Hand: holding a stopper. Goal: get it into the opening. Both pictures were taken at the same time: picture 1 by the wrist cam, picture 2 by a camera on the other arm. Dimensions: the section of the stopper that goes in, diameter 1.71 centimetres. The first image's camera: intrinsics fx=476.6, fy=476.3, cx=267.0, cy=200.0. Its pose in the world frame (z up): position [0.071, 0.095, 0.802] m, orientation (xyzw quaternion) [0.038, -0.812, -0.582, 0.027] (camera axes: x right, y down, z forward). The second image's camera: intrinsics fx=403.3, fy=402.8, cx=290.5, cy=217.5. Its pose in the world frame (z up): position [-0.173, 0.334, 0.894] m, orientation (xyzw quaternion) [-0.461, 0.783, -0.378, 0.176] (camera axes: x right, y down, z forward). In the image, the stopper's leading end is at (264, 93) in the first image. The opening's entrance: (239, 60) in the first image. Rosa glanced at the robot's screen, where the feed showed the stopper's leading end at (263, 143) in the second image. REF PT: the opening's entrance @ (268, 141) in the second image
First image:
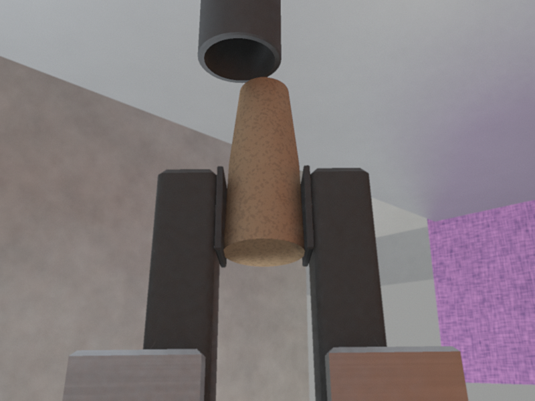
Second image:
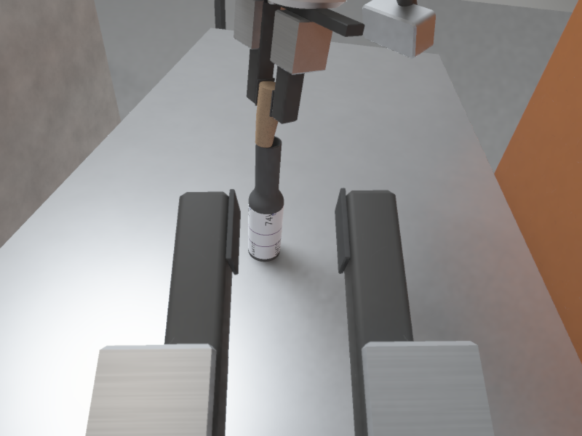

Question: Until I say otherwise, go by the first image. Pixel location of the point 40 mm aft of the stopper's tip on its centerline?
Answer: (263, 235)
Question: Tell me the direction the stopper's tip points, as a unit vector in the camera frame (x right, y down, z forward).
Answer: [0.00, -0.90, 0.44]
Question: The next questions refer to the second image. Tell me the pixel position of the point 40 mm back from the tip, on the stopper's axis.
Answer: (271, 92)
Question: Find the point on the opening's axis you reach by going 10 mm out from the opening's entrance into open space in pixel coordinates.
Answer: (269, 129)
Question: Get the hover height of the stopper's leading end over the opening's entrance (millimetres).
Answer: 3.8 mm
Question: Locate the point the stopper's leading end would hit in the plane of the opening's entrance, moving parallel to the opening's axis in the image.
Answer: (263, 147)
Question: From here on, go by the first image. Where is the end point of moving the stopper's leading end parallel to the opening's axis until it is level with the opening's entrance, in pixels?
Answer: (264, 81)
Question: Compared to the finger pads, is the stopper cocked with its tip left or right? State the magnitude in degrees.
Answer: Right, 1 degree
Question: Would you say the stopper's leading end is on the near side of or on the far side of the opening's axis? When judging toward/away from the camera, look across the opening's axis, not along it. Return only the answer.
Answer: Far side
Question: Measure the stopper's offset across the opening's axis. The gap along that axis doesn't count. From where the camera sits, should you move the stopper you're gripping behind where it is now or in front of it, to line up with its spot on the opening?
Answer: In front
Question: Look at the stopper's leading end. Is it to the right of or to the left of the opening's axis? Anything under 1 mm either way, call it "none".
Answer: Right
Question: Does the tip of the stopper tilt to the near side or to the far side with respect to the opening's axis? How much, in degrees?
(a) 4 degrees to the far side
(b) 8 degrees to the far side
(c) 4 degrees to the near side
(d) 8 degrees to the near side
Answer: b
